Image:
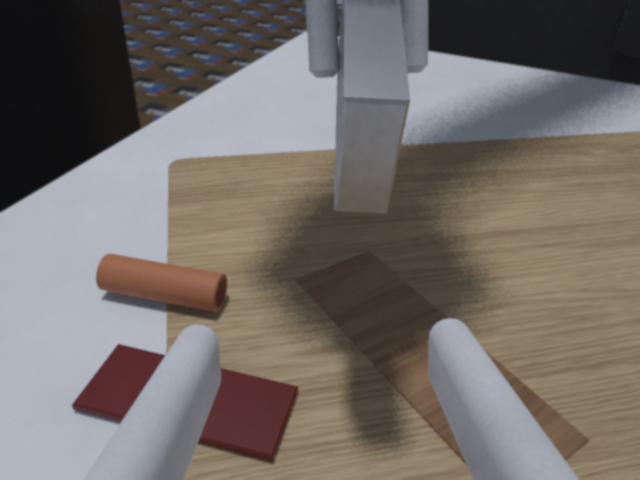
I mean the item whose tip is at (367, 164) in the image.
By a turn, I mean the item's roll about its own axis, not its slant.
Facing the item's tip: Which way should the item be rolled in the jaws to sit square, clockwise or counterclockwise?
counterclockwise

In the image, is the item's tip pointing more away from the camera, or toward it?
toward

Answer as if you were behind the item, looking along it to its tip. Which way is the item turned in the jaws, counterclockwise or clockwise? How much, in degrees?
7° counterclockwise
